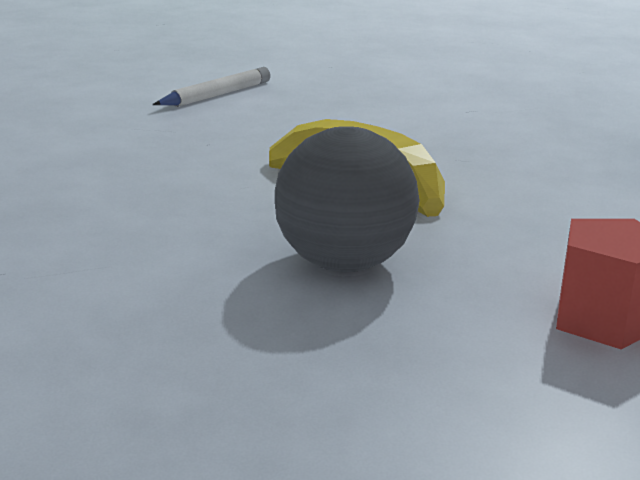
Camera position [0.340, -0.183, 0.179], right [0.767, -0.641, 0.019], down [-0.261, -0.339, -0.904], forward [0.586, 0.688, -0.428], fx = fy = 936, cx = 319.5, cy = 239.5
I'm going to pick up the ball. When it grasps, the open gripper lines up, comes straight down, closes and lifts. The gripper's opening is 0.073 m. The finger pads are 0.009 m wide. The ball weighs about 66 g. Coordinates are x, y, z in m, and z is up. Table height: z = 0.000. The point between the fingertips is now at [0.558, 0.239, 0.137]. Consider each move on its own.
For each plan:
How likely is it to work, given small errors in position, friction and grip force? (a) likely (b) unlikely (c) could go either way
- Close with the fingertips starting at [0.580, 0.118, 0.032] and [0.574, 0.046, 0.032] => a
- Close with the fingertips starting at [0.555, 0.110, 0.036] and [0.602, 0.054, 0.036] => a
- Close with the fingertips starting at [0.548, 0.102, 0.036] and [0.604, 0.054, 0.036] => a
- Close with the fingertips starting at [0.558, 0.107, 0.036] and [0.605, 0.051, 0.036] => a
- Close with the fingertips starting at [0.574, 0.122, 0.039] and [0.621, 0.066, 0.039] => b
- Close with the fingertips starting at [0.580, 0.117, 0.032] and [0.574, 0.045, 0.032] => a
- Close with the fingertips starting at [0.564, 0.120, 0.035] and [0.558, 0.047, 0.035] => c
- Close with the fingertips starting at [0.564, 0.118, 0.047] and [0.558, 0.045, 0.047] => b
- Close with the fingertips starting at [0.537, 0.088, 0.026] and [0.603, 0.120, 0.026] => b
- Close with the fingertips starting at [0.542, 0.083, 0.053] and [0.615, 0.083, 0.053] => b
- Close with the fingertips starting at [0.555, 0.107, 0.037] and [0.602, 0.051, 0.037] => a
